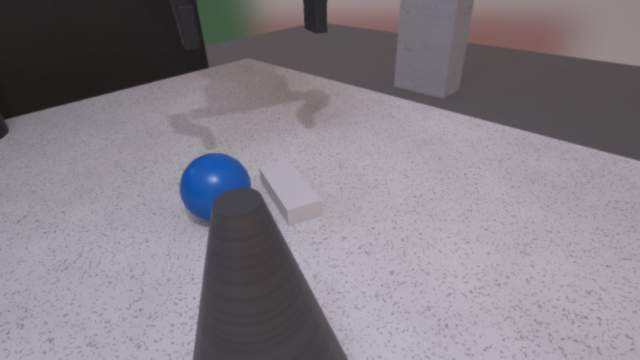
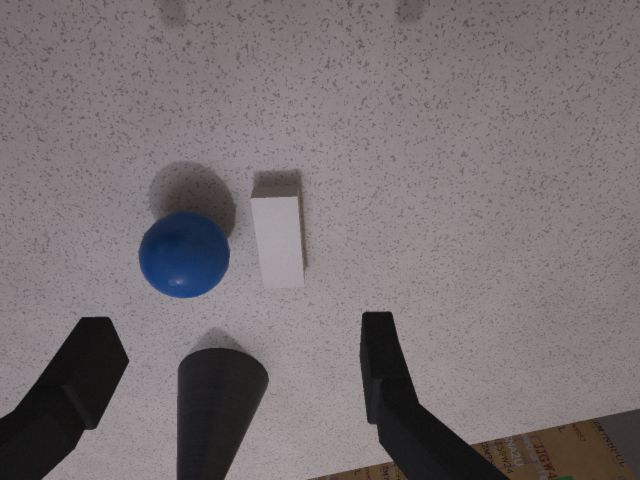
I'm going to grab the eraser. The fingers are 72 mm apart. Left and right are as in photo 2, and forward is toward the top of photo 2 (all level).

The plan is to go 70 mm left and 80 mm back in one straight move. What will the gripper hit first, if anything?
Nothing
